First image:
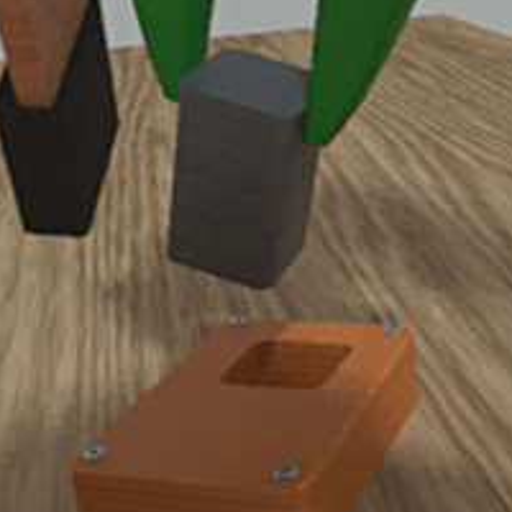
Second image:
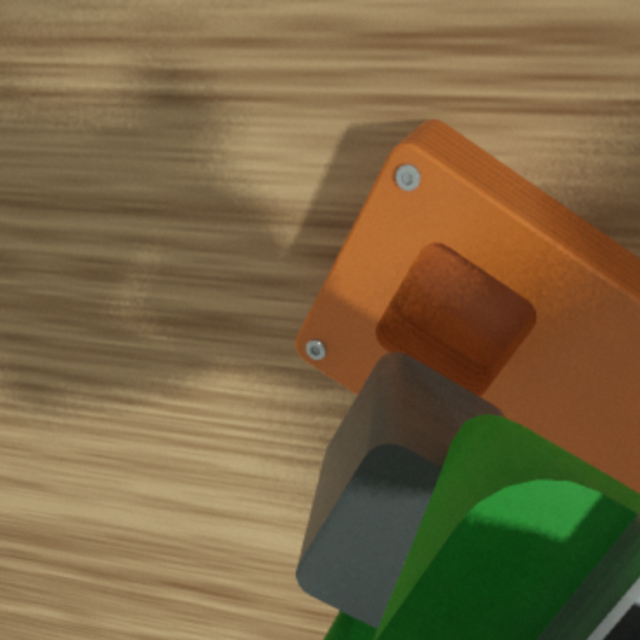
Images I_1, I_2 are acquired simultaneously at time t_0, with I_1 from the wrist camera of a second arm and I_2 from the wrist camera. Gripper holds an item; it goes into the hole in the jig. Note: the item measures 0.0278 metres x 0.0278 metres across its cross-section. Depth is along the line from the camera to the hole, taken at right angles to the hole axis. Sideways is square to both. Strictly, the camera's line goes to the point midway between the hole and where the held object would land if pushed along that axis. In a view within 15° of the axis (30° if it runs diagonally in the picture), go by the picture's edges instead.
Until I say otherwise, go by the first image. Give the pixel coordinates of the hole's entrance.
(287, 363)
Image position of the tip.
(237, 249)
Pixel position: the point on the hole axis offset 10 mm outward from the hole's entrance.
(282, 327)
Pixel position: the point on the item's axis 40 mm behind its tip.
(255, 100)
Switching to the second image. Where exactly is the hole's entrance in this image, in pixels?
(453, 325)
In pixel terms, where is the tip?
(414, 440)
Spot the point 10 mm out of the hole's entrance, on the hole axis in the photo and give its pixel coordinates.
(441, 346)
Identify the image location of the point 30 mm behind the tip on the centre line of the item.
(414, 510)
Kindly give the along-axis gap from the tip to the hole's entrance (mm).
32.5 mm
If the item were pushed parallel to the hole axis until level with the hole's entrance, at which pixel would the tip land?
(454, 364)
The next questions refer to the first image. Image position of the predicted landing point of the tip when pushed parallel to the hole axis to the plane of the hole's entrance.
(252, 369)
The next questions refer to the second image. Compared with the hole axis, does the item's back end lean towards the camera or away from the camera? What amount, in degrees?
Towards, 16.9°
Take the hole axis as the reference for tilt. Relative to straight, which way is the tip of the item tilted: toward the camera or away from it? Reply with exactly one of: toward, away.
away
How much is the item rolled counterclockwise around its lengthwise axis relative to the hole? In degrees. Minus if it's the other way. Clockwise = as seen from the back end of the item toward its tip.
0.0
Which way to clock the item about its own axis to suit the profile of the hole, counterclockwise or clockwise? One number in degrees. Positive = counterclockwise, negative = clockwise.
0.0
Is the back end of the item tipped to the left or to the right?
right
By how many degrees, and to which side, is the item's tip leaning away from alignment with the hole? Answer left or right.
9.7 degrees, left
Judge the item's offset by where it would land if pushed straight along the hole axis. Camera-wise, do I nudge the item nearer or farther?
nearer
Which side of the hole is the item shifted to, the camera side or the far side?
The far side, 8.1 mm.
